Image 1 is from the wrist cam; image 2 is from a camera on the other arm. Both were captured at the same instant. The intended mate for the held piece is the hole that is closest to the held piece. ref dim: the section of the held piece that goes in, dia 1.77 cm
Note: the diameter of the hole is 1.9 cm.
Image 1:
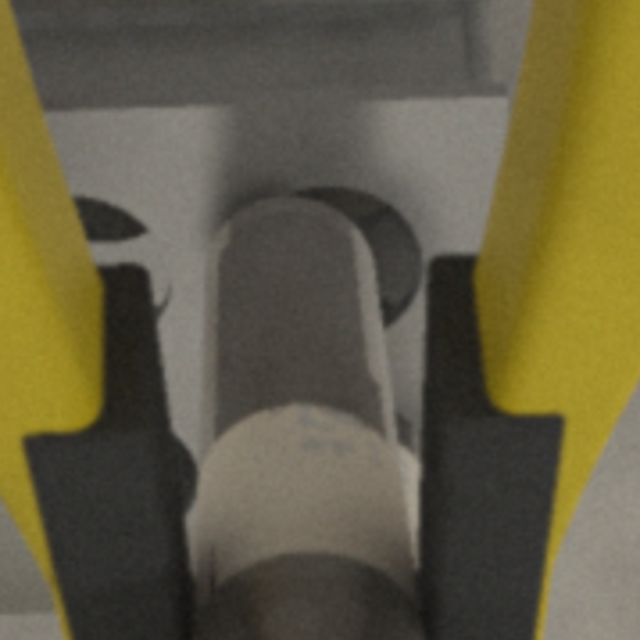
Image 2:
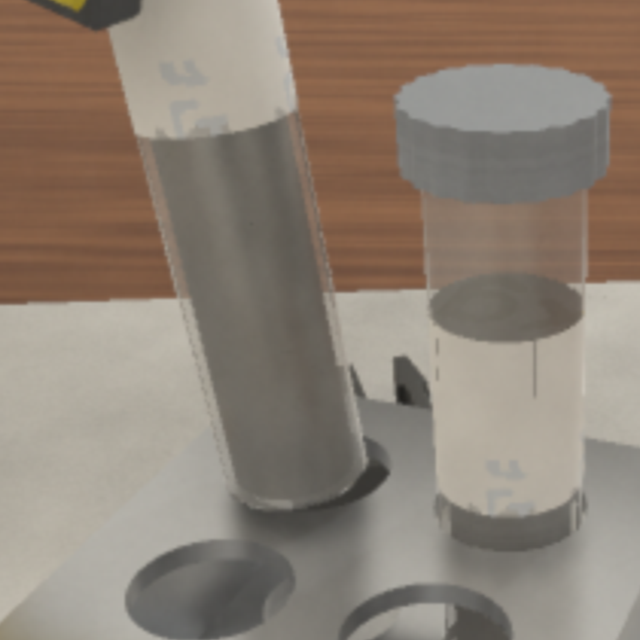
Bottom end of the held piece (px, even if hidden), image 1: (290, 272)
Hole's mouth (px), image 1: (333, 267)
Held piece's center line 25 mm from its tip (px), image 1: (295, 385)
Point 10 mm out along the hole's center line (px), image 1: (333, 319)
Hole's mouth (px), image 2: (317, 468)
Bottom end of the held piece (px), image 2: (298, 478)
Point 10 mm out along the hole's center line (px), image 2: (309, 400)
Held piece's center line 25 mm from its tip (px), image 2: (256, 290)
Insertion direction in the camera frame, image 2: [0.00, 0.82, 0.57]
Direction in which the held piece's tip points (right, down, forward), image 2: [0.11, 0.86, 0.50]
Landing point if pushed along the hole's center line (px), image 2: (299, 486)
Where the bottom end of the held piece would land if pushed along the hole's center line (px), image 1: (290, 266)

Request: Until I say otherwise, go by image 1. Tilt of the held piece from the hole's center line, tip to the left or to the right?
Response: Left

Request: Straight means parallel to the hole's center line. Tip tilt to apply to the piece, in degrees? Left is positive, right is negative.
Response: -2°

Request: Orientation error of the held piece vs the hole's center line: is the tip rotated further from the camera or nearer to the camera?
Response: Further

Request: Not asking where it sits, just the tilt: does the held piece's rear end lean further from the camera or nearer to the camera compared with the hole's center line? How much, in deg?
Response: Nearer, 7 degrees

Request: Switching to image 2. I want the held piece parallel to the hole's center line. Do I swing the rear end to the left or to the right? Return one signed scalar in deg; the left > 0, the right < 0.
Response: -5
